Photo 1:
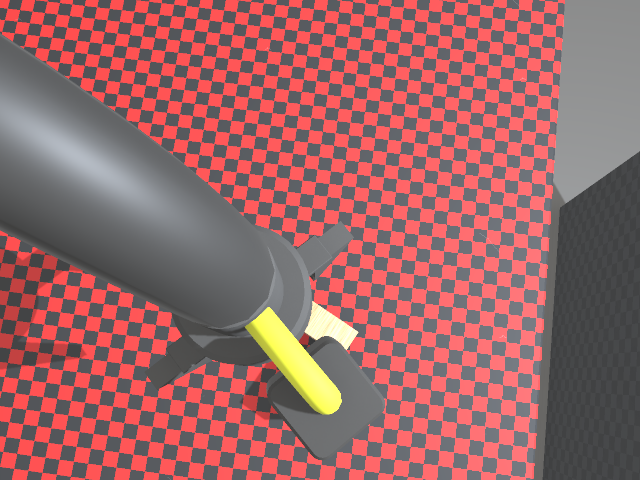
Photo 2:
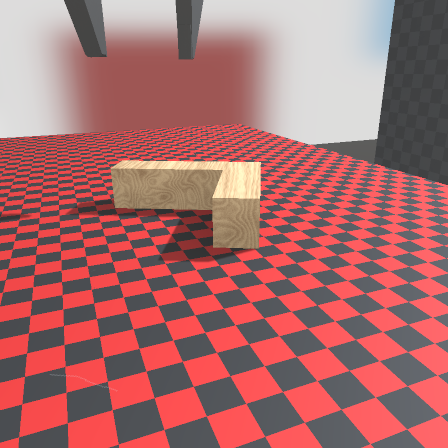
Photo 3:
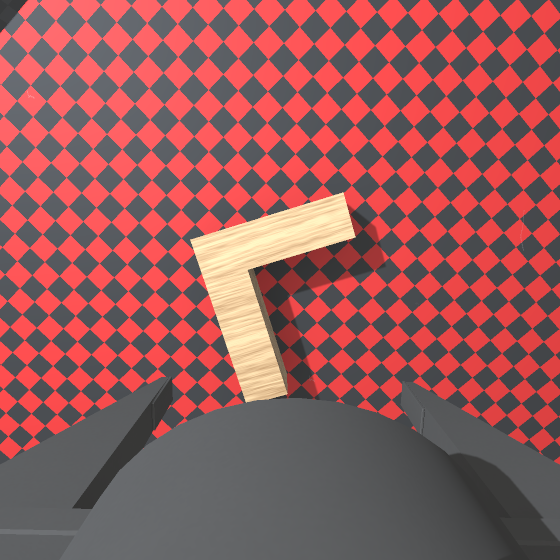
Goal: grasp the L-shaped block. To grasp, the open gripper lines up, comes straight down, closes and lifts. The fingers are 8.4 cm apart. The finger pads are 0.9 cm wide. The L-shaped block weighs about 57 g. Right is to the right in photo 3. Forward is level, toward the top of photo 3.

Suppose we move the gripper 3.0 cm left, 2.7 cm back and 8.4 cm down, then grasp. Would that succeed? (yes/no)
yes

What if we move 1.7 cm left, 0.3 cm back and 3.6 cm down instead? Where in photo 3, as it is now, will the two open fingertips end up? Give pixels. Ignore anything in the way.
(157, 360) and (339, 364)

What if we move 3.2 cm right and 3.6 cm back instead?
(261, 476) and (481, 481)

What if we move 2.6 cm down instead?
(189, 361) and (382, 364)

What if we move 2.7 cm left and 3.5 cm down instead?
(135, 353) and (318, 357)

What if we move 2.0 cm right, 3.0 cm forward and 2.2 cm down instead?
(233, 296) and (439, 300)

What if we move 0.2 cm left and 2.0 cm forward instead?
(165, 335) and (399, 339)

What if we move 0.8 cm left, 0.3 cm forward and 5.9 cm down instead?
(190, 331) and (352, 335)
